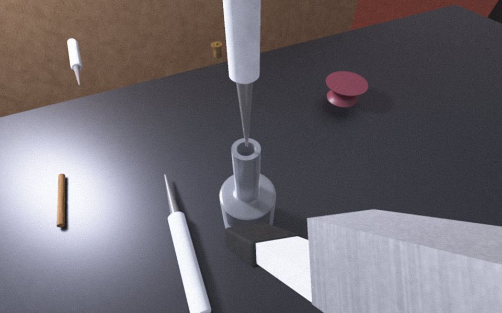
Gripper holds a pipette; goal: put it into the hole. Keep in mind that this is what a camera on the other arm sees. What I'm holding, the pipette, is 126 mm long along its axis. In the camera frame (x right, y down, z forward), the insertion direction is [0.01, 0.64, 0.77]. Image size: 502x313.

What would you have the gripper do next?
It's lined up and straight, so push it straight in.
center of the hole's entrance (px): (246, 148)
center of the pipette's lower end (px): (246, 145)
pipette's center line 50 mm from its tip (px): (244, 69)
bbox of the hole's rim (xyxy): [236, 141, 255, 156]
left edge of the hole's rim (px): (236, 149)
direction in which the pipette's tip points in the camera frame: [0.01, 0.64, 0.77]
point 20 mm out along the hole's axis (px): (245, 124)
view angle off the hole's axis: 41°
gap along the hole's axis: 3.2 mm
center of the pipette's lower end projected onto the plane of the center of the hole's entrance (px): (246, 149)
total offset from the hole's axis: 0.7 mm
